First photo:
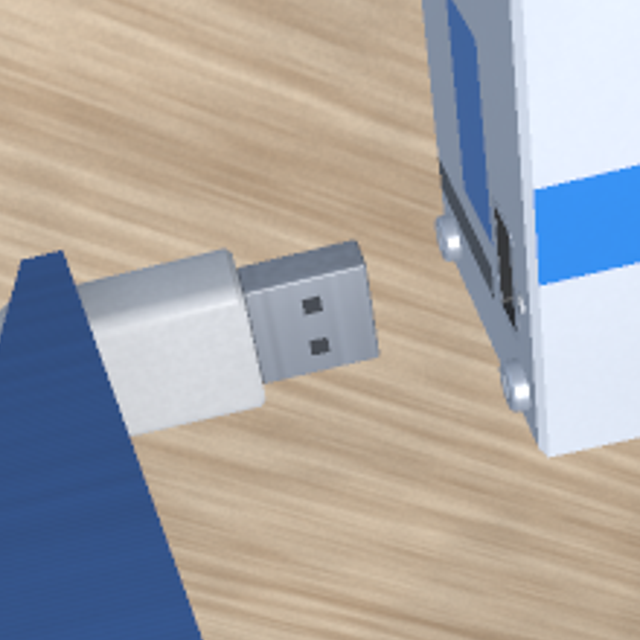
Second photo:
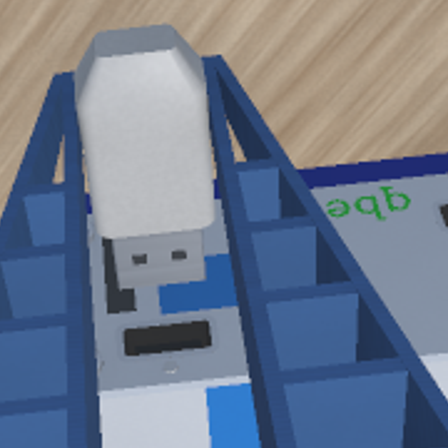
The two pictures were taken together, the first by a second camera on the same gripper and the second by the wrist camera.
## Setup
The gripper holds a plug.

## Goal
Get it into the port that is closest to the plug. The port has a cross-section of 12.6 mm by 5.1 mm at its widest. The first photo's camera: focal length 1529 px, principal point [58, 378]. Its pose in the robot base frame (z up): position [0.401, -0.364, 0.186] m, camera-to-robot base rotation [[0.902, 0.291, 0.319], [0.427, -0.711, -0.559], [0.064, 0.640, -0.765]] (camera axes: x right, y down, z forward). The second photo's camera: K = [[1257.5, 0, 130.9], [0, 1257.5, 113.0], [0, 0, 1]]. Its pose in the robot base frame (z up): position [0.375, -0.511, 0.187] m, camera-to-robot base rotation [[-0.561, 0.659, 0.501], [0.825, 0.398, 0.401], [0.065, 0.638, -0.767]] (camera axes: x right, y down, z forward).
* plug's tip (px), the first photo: [368, 298]
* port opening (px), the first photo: [505, 269]
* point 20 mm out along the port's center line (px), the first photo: [303, 317]
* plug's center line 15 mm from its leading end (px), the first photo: [219, 334]
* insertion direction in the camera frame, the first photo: [0.97, -0.23, -0.11]
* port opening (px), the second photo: [167, 338]
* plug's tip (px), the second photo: [161, 273]
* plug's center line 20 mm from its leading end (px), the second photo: [149, 167]
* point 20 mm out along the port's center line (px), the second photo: [156, 241]
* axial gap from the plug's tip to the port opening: 13.4 mm
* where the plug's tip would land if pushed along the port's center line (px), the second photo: [168, 336]
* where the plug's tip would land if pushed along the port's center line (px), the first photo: [504, 266]
